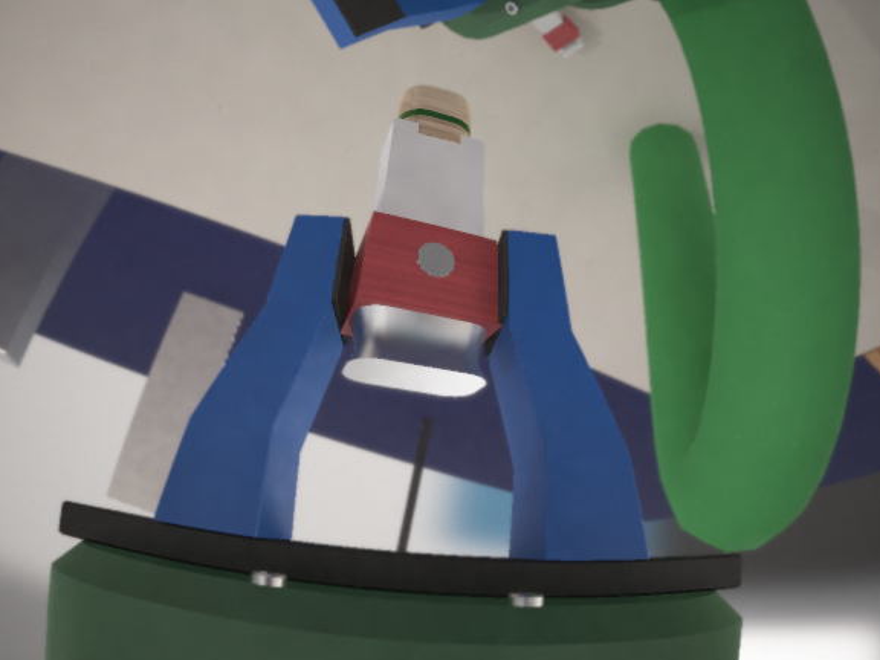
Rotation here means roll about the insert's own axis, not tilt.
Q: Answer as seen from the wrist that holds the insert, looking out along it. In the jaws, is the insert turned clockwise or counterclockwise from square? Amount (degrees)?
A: clockwise, 15 degrees
